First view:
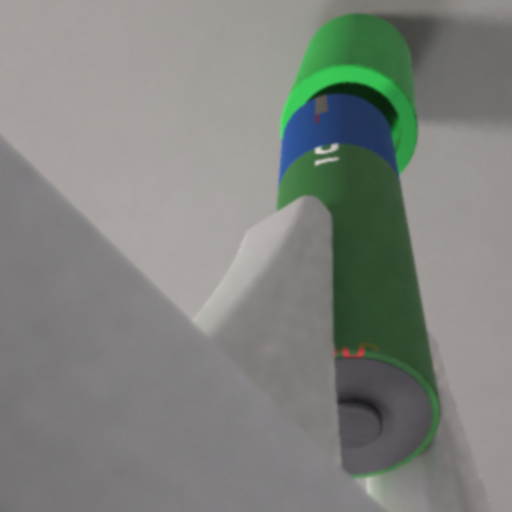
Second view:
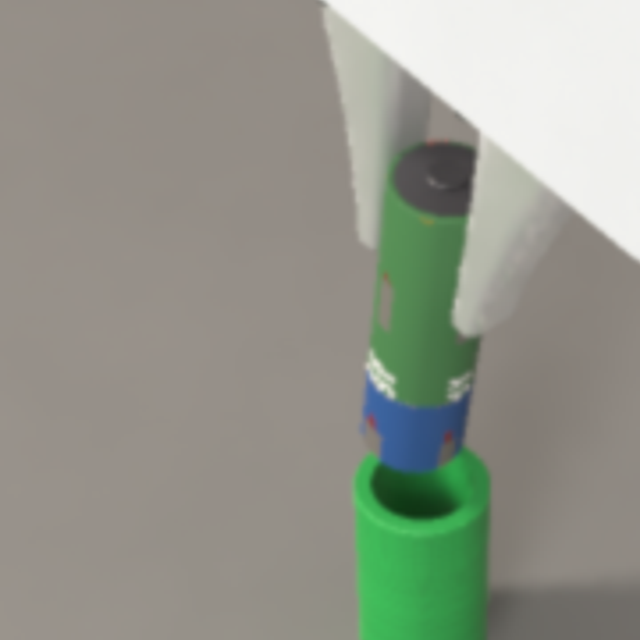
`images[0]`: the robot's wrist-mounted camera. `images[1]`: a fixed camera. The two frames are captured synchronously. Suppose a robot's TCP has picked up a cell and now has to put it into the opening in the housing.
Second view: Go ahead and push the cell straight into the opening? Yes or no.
No. Swing the cell's tail end 5° left and 6° away from the camera, pivoting on its leading end. Move the cell 1.8 mm right and 1.9 mm toward the camera. Then guide it straight in.
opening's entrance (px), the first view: (348, 132)
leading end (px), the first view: (337, 144)
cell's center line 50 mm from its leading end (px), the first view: (345, 310)
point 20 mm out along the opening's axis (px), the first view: (343, 169)
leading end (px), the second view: (413, 432)
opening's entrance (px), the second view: (422, 482)
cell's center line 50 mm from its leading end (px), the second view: (436, 259)
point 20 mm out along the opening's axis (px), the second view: (421, 412)
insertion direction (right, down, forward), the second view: [0.04, 0.75, 0.66]
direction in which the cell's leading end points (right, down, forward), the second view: [-0.05, 0.68, 0.73]
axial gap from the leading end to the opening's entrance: 12.6 mm
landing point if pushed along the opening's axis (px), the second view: (413, 475)
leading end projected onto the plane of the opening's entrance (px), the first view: (340, 122)

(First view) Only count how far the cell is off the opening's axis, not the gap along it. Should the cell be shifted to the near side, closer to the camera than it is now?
No
